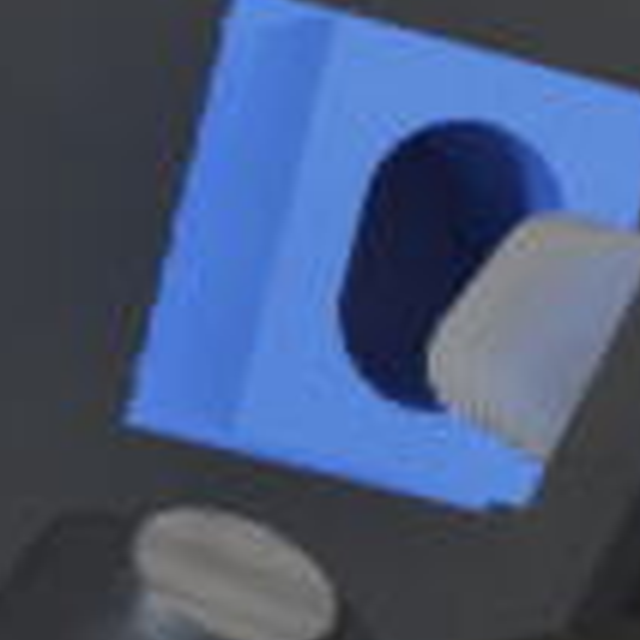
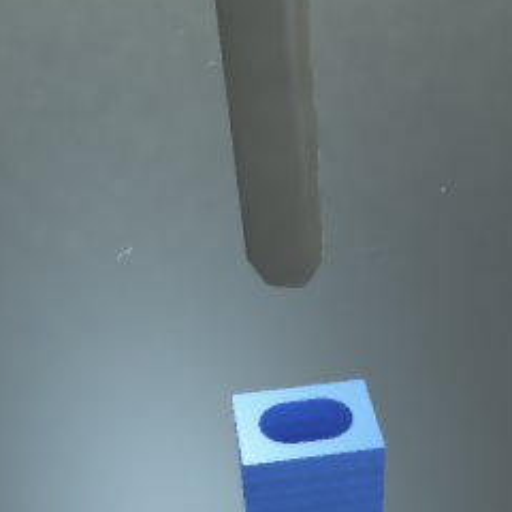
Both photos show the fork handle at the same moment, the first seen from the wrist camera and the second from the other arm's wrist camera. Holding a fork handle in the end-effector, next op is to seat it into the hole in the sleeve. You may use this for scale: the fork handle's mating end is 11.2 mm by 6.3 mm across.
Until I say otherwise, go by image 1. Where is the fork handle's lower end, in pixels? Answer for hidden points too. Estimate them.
(512,314)
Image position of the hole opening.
(452,267)
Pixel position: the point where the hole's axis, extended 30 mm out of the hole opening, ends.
(547,284)
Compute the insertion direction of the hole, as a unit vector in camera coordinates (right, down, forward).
[-0.26, -0.12, 0.96]
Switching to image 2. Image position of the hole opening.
(306,420)
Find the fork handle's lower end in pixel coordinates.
(286,279)
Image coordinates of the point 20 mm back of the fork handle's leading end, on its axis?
(275,147)
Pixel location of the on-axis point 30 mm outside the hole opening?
(298,257)
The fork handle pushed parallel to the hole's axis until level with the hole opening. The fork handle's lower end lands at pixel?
(294,419)
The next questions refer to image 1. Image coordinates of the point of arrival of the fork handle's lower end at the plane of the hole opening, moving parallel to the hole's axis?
(433,296)
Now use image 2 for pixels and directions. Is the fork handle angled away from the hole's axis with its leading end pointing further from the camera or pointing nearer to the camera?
further
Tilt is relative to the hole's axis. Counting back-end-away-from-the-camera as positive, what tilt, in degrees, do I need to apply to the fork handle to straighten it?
2 degrees
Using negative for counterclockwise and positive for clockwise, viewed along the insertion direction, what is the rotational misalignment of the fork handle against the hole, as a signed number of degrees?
+23°
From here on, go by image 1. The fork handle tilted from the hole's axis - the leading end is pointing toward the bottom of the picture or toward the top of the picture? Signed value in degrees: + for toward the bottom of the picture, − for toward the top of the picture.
-2
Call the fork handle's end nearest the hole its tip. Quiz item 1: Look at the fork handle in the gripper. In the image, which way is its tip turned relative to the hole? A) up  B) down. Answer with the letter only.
A
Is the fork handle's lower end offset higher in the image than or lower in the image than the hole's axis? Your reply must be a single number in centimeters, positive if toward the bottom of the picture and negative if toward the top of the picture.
+0.2
